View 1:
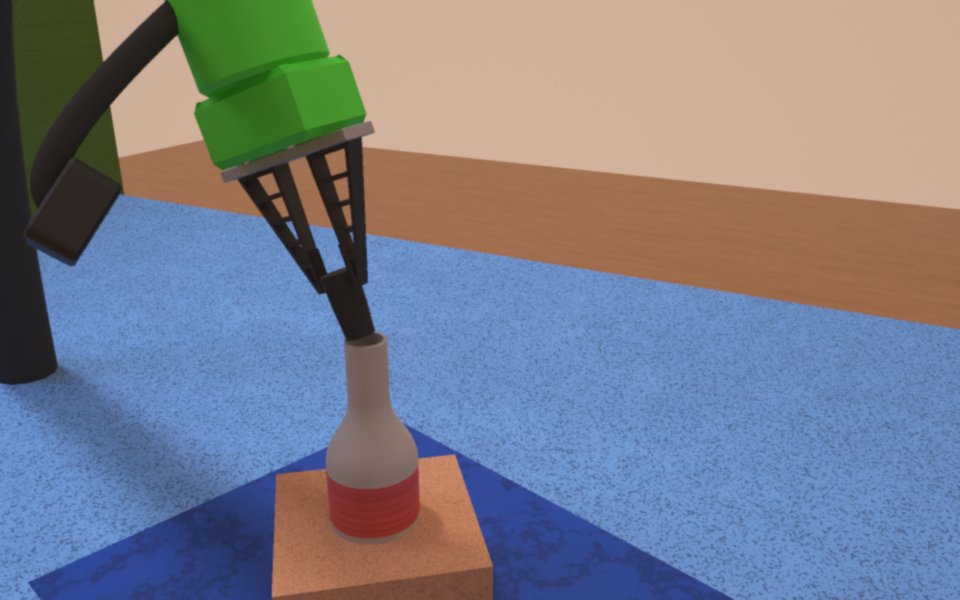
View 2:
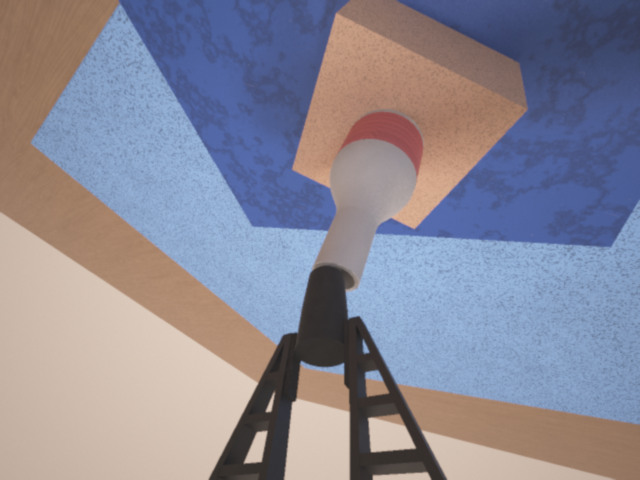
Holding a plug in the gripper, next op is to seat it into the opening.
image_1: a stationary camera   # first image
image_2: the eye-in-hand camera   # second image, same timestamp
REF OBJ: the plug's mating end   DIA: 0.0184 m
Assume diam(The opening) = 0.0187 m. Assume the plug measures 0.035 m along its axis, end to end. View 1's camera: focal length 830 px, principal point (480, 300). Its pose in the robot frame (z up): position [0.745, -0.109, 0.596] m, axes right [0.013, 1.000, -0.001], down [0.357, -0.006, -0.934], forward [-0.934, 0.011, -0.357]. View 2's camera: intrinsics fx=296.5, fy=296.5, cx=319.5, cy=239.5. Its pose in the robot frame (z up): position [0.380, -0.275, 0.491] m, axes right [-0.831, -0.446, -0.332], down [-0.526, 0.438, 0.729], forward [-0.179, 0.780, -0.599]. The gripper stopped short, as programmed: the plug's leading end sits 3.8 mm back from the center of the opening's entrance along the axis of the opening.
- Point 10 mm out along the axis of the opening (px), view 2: (328, 296)
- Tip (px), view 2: (326, 278)
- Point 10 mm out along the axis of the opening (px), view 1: (364, 321)
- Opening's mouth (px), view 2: (334, 277)
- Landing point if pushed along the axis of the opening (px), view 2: (329, 271)
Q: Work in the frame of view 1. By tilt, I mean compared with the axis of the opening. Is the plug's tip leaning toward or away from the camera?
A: It's leaning toward the camera.
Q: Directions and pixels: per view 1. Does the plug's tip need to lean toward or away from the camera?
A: It needs to lean away from the camera.
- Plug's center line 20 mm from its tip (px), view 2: (324, 316)
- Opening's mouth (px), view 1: (365, 339)
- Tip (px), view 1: (360, 335)
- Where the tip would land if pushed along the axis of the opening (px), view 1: (361, 342)
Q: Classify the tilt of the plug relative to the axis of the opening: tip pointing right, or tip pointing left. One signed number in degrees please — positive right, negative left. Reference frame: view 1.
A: 16
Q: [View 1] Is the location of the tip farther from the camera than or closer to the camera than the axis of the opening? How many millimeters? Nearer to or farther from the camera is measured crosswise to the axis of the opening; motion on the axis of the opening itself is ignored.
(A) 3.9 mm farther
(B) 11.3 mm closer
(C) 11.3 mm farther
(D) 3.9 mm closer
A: D
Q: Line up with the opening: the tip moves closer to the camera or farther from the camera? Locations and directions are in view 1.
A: Farther
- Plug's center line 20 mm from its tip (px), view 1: (348, 299)
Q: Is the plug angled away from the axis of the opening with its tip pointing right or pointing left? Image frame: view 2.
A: Left
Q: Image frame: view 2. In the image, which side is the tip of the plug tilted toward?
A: Left
